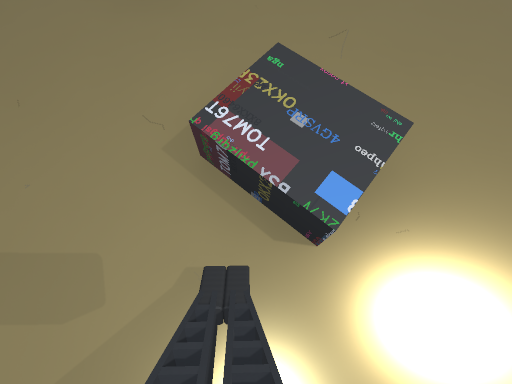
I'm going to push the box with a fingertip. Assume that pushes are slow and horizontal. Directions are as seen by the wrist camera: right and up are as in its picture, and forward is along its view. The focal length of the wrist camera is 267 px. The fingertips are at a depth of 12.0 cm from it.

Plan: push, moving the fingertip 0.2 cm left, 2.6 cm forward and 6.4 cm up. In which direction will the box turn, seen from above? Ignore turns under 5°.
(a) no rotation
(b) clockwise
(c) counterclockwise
b
